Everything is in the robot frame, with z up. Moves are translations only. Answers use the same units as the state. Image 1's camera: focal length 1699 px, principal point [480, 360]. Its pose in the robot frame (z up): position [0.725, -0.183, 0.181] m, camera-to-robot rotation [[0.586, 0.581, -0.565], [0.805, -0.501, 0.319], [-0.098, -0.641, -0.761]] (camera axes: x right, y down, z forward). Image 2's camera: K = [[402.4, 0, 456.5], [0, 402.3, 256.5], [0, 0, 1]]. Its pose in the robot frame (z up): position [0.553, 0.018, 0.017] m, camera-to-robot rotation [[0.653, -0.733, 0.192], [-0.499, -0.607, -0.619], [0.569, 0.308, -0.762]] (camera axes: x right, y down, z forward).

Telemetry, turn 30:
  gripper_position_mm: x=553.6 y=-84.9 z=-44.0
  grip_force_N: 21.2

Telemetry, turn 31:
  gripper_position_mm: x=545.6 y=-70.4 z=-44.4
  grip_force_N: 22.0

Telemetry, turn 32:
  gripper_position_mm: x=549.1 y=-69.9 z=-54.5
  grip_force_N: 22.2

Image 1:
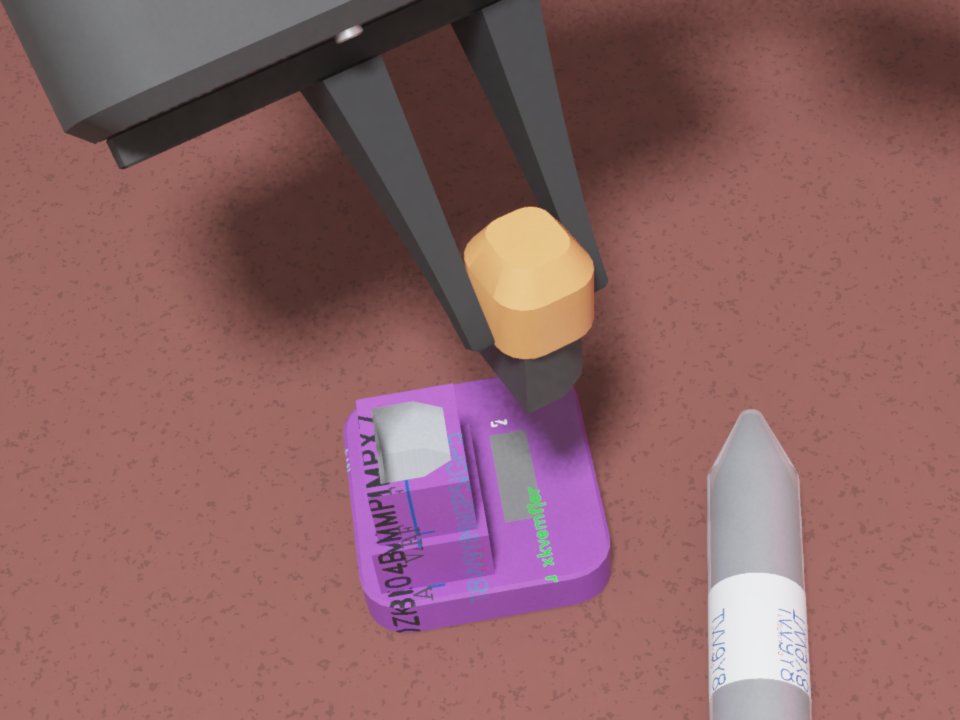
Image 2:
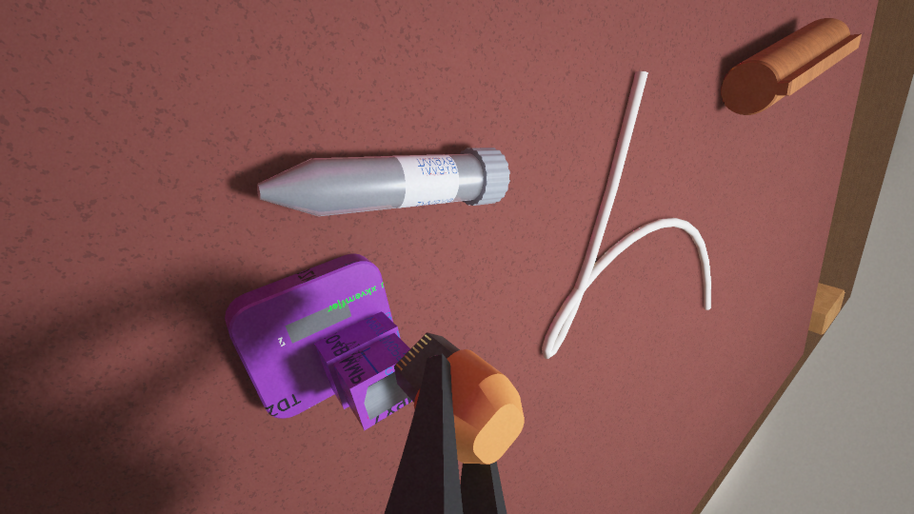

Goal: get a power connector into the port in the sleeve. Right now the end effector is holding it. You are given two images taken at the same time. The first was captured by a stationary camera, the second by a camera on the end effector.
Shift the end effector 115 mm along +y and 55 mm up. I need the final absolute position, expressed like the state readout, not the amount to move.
x=549.1 y=45.1 z=0.5
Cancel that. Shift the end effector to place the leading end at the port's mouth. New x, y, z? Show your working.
Now at x=549.1 y=-69.9 z=-54.5
Move by x=-17.4 y=-20.5 z=-23.0
x: 549.1 - 17.4 = 531.7
y: -69.9 - 20.5 = -90.4
z: -54.5 - 23.0 = -77.5
=> x=531.7 y=-90.4 z=-77.5
